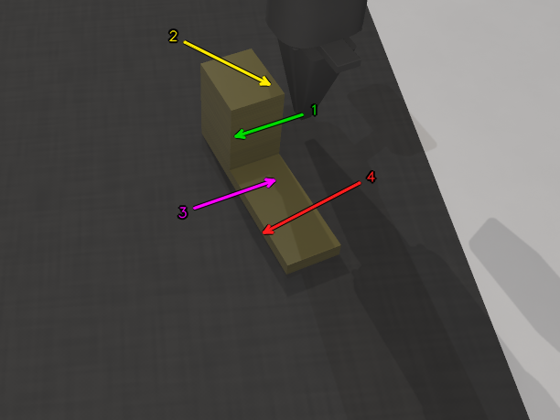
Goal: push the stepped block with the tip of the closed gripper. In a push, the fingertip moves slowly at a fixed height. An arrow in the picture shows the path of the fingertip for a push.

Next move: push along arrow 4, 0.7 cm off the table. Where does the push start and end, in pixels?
From (359, 182) to (264, 232)

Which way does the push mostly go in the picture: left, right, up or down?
left

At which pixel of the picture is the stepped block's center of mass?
(248, 133)

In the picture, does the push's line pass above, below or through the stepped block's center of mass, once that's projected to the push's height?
Below it

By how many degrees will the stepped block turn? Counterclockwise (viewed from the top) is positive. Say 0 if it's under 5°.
-29
